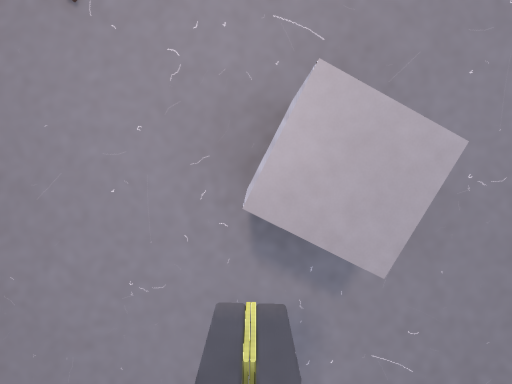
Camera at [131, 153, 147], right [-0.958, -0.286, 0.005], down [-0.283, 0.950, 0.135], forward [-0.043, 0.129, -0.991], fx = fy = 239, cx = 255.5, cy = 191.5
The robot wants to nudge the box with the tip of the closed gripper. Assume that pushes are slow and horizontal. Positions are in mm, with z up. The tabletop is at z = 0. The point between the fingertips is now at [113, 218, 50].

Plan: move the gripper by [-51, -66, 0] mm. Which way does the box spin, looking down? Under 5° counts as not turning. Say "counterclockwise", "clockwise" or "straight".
counterclockwise

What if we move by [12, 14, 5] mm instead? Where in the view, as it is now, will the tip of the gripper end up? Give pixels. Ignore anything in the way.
[215, 344]

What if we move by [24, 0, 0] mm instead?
[198, 301]
